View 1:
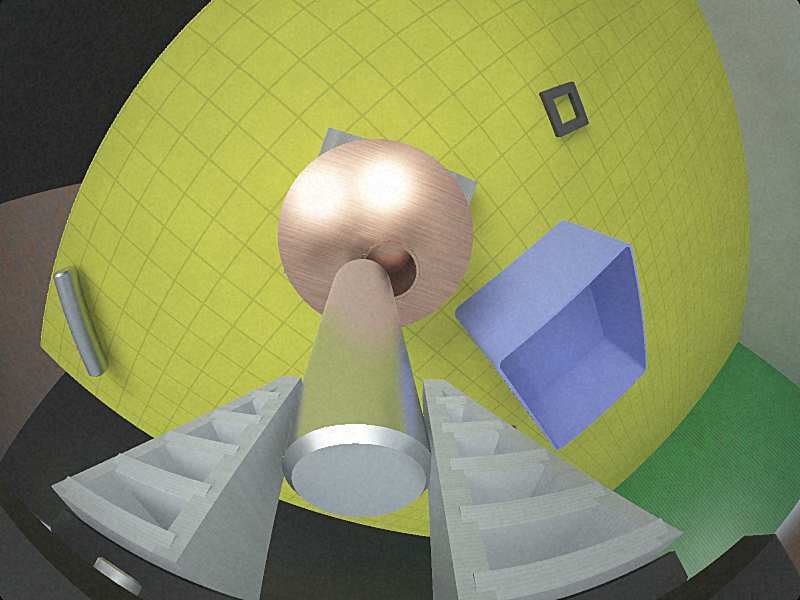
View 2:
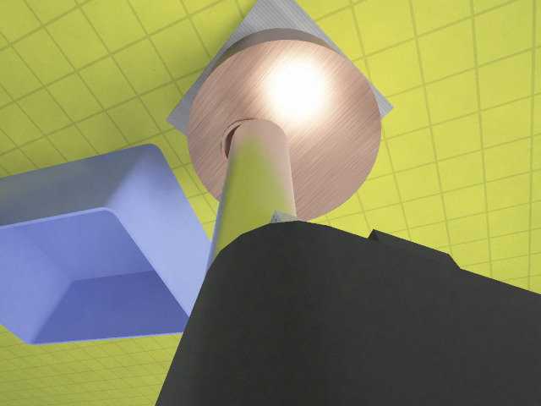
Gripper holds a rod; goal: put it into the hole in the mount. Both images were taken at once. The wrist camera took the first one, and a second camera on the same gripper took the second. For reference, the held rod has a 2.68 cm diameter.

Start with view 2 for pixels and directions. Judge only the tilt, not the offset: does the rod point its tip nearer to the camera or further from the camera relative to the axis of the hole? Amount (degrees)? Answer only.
Nearer, 2.8°
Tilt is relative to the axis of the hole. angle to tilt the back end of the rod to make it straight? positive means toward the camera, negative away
+2.8°
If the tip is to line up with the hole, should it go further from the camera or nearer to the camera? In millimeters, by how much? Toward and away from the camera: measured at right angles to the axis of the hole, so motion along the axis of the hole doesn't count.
Further, 12.4 mm
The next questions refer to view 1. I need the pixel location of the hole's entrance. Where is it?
(389, 271)
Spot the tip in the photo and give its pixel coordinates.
(362, 285)
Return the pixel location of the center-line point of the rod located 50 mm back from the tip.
(360, 335)
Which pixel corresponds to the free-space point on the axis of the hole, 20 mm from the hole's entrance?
(390, 283)
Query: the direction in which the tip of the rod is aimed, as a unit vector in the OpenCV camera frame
[-0.10, -0.36, 0.93]
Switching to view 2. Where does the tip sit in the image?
(259, 144)
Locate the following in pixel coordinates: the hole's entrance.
(250, 148)
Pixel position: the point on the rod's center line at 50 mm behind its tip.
(257, 202)
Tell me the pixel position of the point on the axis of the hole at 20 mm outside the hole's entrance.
(249, 163)
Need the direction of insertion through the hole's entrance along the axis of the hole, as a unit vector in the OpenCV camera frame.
[-0.03, -0.52, 0.85]
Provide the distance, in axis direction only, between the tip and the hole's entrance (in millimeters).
24.1 mm
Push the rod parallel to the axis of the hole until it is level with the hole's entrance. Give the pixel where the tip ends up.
(259, 127)
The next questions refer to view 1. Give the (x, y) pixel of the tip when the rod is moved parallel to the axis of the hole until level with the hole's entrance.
(365, 271)
